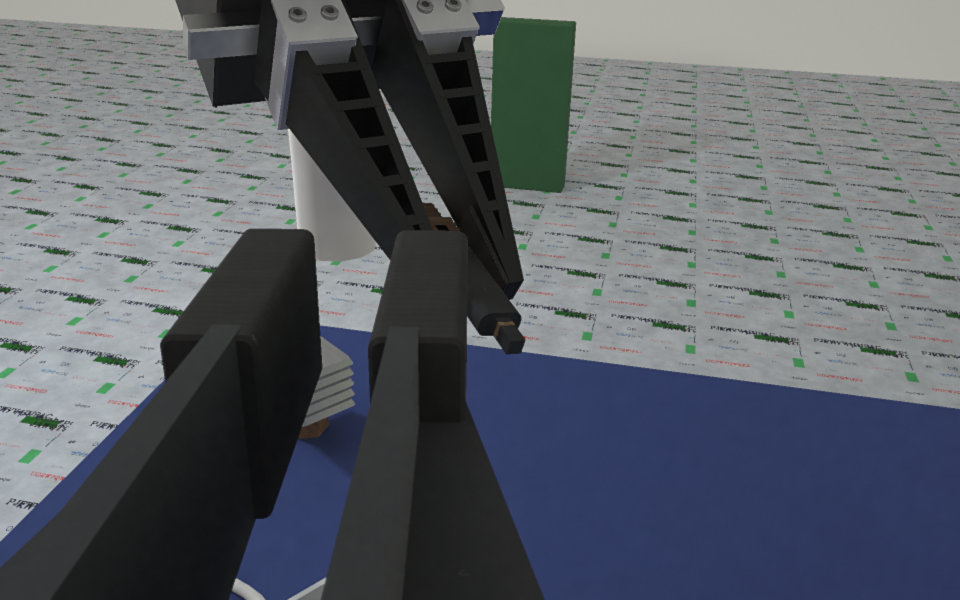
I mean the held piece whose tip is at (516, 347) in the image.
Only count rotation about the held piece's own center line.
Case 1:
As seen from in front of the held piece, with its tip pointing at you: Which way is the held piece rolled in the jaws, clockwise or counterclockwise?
clockwise
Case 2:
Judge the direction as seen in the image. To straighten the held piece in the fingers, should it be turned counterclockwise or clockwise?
counterclockwise
